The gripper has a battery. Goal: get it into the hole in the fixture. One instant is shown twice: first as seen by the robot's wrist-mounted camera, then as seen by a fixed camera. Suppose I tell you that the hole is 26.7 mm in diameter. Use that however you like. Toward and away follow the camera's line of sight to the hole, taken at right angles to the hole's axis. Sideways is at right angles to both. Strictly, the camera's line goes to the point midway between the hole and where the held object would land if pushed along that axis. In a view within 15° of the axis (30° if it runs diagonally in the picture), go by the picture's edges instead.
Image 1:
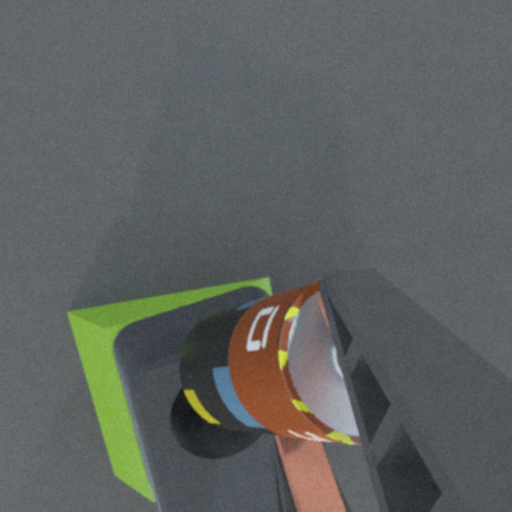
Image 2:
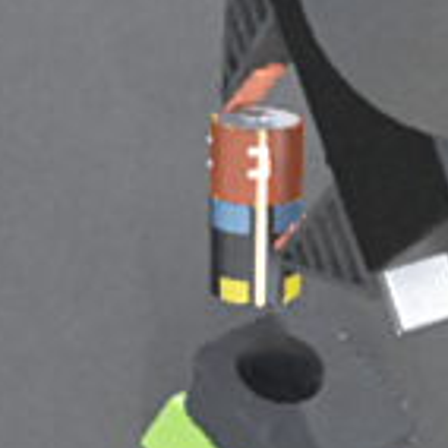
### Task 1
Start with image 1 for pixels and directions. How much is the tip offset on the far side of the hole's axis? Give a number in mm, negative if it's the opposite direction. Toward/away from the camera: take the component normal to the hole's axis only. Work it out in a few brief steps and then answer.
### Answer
Image 1: tip at (234, 368), hole at (222, 412)
Image 2: tip at (254, 290), hole at (280, 368)
Let g be the gap along the axis, d the offset away from image 1's camera, and s the offset to the right in image 1
s ≈ 7.8 mm
In image 1 it looks -6.6 mm out along the axis: 0.62 g + 0.78 d - 0.03 s = -6.6
In image 2 it looks 18.9 mm out along the axis: 0.65 g - 0.28 d + 0.7 s = 18.9
Solving: g = 12.8 mm, d = -18.3 mm
Answer: -18.3
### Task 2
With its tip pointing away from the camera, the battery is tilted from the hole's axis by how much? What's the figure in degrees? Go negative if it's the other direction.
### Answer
26
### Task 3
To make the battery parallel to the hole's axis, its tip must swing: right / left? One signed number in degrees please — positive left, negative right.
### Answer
-19
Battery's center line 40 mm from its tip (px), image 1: (324, 360)
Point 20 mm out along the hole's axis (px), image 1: (251, 463)
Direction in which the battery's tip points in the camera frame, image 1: [-0.23, 0.27, 0.93]
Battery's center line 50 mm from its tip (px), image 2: (257, 118)
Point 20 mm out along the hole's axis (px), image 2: (294, 323)
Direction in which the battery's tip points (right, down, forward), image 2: [-0.03, 0.88, 0.46]
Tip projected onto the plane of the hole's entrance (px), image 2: (246, 319)
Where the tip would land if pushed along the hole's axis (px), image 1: (216, 341)
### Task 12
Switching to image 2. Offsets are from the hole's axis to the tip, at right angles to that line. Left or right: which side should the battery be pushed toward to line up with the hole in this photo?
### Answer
right
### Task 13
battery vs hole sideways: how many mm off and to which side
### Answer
13.8 mm, left
